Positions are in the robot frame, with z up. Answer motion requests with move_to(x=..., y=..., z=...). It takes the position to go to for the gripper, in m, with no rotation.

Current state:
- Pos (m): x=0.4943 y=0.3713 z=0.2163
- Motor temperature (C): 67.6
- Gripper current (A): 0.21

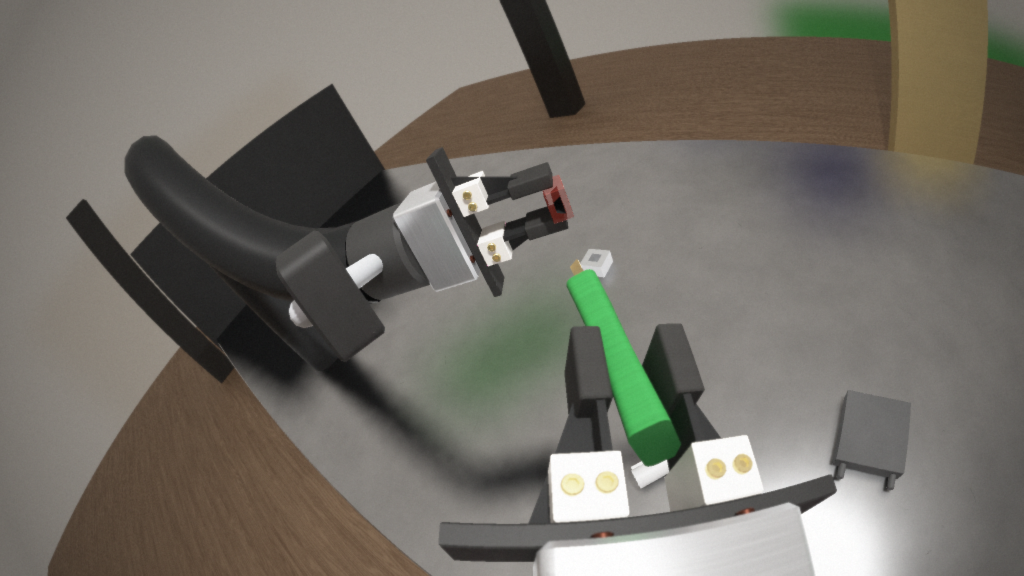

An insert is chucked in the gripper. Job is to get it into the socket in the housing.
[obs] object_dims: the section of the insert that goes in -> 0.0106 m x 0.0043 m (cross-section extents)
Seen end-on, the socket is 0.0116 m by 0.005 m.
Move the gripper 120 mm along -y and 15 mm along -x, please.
move_to(x=0.4793, y=0.2513, z=0.2163)
